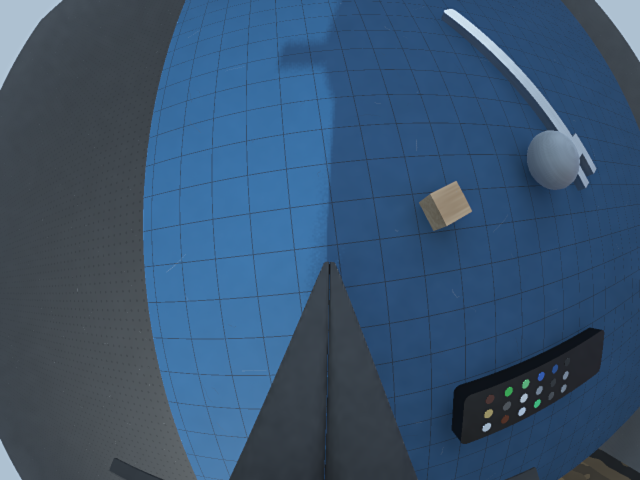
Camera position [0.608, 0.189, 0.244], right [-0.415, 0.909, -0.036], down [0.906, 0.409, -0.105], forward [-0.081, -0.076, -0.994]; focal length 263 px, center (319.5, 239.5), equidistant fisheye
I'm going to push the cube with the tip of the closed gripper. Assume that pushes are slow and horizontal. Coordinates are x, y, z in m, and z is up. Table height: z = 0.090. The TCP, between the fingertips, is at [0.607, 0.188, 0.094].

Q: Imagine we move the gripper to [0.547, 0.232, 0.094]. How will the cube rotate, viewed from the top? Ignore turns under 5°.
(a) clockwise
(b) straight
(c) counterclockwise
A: a
